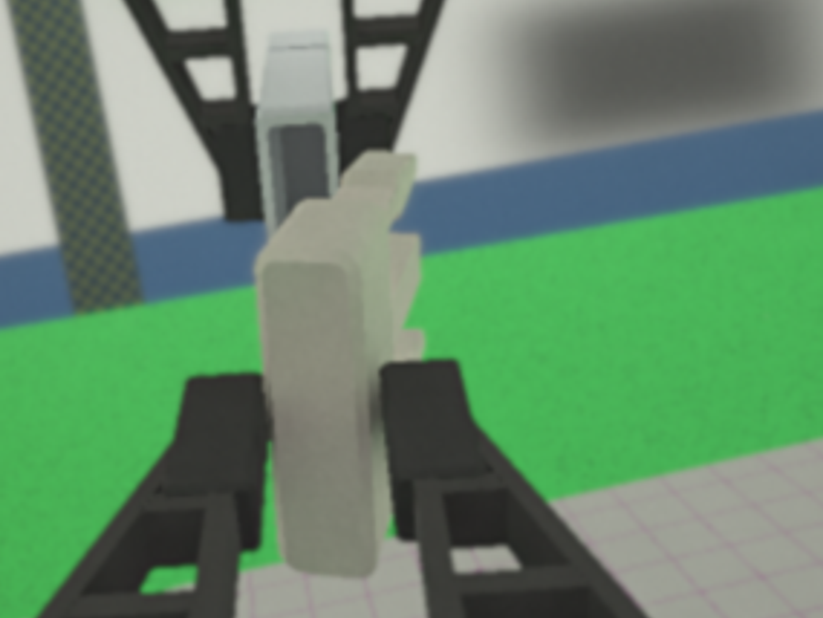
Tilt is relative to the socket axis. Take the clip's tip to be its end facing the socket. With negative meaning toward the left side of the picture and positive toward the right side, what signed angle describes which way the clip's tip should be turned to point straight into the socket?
-14°
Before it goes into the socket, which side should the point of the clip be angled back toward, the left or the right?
It should be angled back toward the left.
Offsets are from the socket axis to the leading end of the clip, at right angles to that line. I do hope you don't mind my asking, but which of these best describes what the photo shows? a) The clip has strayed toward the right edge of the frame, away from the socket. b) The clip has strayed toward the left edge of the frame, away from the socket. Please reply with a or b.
a
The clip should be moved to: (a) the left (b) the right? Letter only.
a
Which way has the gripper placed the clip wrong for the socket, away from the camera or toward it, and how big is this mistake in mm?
Away from the camera, 1.9 mm.
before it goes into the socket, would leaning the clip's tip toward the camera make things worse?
no
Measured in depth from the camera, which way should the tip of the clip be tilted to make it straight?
Toward the camera
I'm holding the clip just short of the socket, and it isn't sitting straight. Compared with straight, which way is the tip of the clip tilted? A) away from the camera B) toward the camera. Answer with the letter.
A
